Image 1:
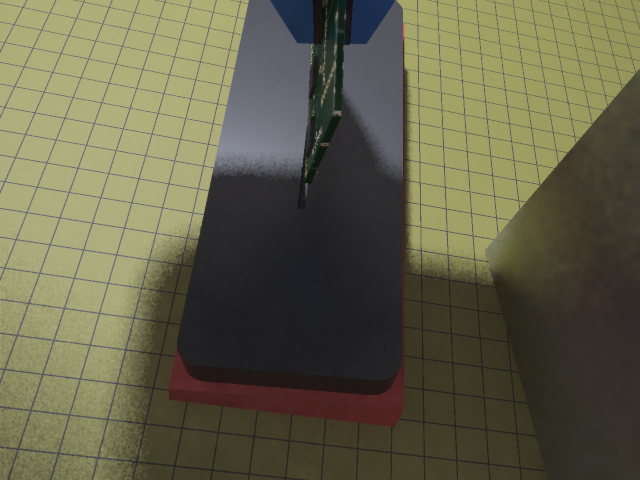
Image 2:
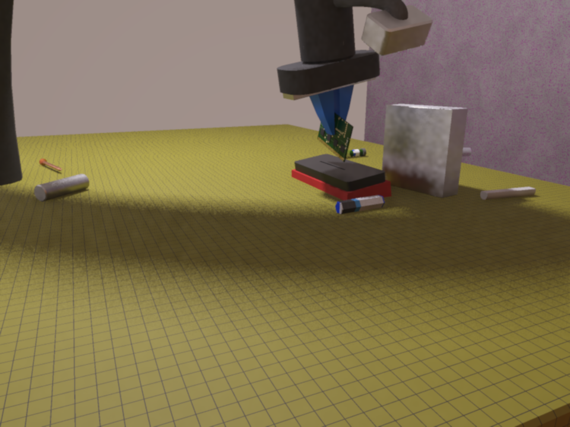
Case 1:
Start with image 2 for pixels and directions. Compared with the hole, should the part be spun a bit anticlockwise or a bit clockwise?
clockwise
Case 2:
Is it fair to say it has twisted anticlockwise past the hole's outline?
Yes
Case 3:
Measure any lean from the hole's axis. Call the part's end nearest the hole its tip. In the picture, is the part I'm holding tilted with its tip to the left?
Yes
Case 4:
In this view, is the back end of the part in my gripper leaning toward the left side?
No
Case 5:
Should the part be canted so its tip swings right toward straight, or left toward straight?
Right
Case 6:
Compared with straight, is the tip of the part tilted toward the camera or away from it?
The tip is tilted 15° away from the camera.
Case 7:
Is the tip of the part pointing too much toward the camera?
No
